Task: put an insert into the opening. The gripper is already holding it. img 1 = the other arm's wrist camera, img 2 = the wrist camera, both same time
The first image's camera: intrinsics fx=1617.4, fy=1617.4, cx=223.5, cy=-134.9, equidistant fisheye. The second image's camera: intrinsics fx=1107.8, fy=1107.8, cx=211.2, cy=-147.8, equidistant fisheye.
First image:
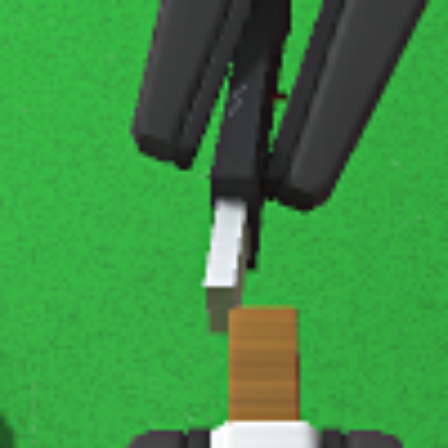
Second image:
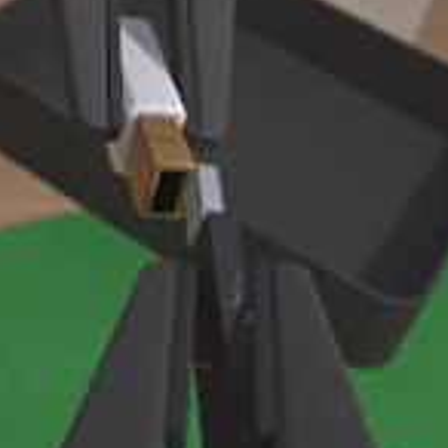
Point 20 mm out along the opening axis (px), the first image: (260, 162)
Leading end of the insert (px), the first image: (220, 310)
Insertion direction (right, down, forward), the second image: [-0.24, -0.32, 0.92]
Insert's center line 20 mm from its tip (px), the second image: (214, 294)

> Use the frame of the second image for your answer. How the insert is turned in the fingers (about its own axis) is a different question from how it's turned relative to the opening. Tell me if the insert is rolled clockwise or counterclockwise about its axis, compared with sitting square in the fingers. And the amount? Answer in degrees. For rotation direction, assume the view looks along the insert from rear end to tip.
18 degrees clockwise
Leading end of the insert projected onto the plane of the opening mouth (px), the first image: (220, 318)
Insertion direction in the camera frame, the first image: [0.00, 0.65, -0.76]

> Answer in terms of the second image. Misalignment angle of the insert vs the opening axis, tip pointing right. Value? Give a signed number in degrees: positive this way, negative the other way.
10
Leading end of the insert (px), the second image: (199, 181)
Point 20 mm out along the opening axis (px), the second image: (201, 286)

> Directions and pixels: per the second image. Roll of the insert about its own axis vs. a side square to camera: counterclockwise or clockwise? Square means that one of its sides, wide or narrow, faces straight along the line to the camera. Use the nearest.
Clockwise
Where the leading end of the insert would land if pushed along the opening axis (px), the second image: (198, 177)
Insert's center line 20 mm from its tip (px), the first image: (242, 165)
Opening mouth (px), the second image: (167, 192)

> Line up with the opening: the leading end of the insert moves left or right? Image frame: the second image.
Left

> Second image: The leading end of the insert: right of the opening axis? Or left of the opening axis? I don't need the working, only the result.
Right
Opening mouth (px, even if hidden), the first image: (263, 334)

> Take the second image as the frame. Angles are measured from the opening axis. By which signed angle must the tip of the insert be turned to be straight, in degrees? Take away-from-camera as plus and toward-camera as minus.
+7°
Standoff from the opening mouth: 0.8 mm

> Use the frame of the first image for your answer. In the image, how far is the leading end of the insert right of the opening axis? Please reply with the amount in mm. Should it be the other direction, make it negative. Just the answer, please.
-3.8

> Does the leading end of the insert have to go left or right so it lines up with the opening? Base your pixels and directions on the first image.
Right
